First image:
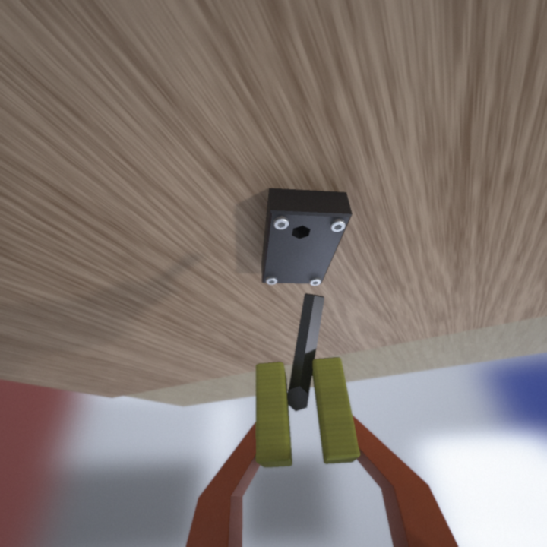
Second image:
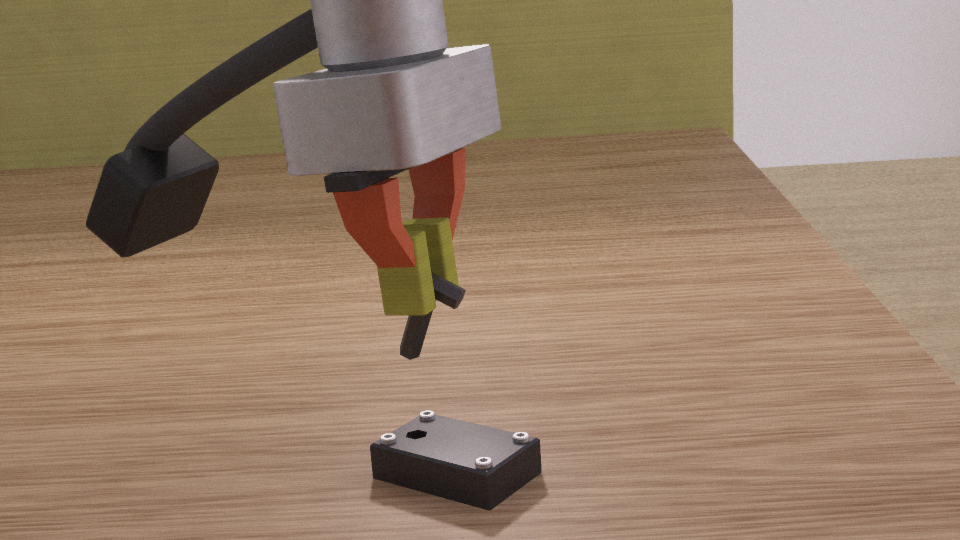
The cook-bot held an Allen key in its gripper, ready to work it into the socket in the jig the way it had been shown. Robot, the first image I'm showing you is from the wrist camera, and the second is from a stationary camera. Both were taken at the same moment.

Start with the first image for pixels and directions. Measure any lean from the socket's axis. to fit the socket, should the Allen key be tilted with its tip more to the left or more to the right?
left
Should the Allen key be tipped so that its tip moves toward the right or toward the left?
Its tip should move toward the left.
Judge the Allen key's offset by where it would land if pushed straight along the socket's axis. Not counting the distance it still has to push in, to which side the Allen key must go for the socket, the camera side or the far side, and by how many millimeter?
To the far side, 1.2 mm.
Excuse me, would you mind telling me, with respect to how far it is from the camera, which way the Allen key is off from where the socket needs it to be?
Too near the camera
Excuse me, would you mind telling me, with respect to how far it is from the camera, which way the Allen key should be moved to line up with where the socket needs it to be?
Farther from the camera
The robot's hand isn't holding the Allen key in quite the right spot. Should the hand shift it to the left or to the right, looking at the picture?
It should shift it to the left.
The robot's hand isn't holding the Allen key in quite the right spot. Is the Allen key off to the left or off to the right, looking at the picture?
It's off to the right.
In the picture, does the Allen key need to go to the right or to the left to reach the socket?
It needs to go to the left.
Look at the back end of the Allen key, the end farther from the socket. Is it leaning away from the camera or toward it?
Away
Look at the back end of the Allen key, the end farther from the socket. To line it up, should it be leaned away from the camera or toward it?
Toward it
